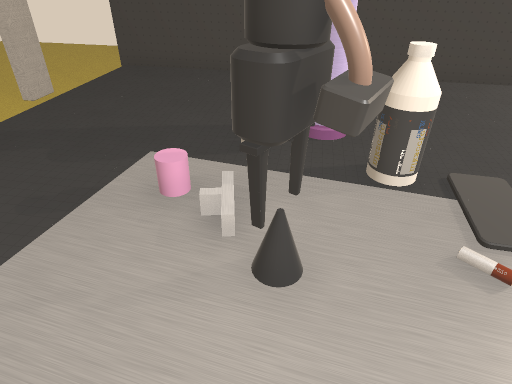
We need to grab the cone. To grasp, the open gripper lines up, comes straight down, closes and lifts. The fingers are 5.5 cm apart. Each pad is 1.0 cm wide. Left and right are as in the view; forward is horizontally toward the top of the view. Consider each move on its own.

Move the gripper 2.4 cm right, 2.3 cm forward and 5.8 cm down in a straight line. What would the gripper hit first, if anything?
The cone

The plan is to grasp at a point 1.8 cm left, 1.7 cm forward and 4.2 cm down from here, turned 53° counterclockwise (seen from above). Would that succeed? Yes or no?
No

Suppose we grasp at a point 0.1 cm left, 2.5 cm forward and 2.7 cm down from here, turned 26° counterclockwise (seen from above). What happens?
A finger hits the cone on the way in.

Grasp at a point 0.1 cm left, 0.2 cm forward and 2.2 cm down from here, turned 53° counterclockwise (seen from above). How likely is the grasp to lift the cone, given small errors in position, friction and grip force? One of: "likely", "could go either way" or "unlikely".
could go either way

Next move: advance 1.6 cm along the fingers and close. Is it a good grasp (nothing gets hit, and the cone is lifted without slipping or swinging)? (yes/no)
yes

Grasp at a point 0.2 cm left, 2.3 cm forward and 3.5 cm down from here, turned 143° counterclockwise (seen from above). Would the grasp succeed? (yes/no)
no
